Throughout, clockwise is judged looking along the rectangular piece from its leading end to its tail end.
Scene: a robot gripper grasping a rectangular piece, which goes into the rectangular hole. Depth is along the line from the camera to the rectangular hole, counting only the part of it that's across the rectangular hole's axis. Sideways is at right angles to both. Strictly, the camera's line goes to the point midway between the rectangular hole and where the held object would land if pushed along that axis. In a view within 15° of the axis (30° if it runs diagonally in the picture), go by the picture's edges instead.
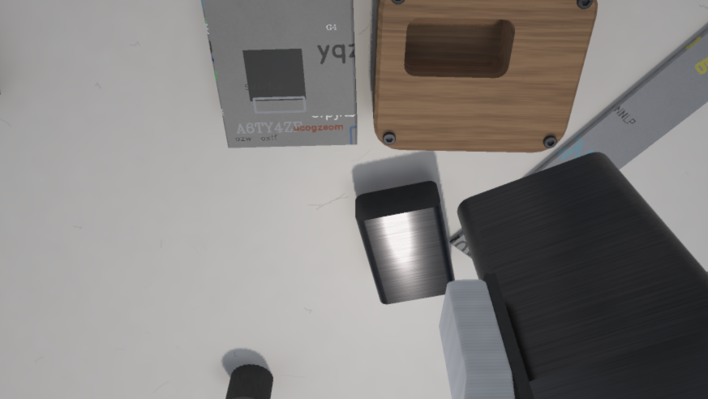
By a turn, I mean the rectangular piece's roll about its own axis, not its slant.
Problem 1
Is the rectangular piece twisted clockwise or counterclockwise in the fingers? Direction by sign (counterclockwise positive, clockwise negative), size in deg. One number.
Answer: -25

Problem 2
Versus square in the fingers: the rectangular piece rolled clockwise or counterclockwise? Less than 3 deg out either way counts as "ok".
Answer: Clockwise
